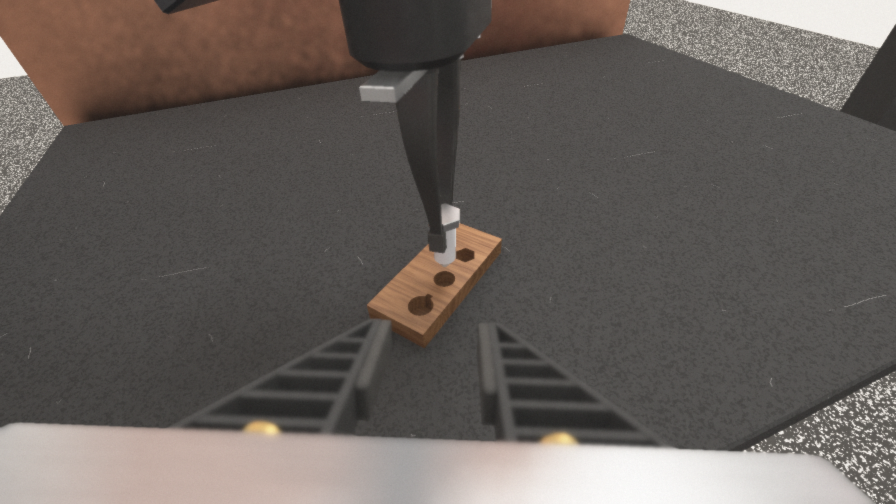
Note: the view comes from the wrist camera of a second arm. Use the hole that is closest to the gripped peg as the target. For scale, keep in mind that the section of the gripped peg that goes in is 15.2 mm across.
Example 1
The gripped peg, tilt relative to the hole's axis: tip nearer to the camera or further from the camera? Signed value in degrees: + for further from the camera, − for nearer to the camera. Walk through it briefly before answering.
If it were straight, the gripped peg would be seen about 46° from end-on
It's seen about 44° from end-on
Its upper end leans 46 - 44 = 2° nearer to the camera, so its tip points further from the camera
Final answer: +2
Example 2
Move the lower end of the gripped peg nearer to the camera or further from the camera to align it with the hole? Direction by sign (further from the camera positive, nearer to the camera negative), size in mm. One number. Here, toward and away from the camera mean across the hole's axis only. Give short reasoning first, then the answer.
Tip at (444, 265), hole at (444, 278)
Gap along the axis ≈ 9.0 mm
Pushed straight in, it lands at (445, 274)
Its miss has a component of 4.4 px further from the camera
Scale that way ≈ 0.98 px/mm
Offset = 4.4 / 0.98 = 4.5 mm
Final answer: -4.5
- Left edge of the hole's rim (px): (433, 279)
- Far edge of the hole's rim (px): (443, 271)
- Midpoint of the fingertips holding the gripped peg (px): (443, 238)
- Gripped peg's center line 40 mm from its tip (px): (444, 223)
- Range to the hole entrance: 29.5 cm
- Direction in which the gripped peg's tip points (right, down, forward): [0.00, 0.72, 0.70]
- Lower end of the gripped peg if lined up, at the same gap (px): (443, 270)
